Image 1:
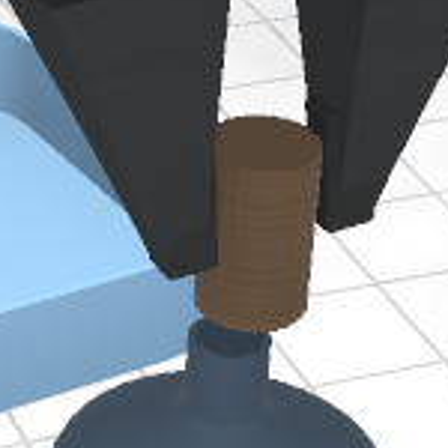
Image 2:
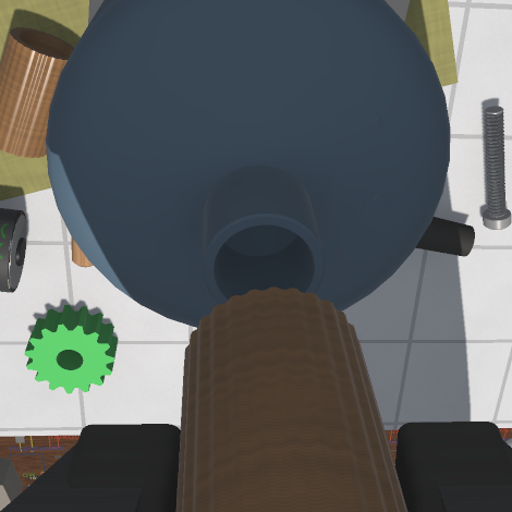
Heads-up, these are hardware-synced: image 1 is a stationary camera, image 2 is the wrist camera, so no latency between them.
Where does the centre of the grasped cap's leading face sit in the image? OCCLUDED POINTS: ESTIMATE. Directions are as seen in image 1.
x=250, y=301
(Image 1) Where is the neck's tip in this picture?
x=229, y=335
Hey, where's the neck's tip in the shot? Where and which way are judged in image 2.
x=264, y=269
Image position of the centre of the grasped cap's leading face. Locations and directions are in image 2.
x=273, y=361
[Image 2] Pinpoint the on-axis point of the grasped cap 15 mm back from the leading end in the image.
x=284, y=463
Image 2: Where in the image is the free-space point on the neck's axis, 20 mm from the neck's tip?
x=276, y=379
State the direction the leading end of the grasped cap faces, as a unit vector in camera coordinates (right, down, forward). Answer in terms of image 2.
[-0.09, -0.49, 0.87]
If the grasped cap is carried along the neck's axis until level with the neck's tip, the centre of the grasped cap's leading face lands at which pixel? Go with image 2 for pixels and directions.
x=267, y=308
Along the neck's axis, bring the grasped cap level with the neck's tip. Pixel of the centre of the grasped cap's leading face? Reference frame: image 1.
x=245, y=351
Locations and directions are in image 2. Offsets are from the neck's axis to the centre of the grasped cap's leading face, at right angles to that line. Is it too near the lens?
No
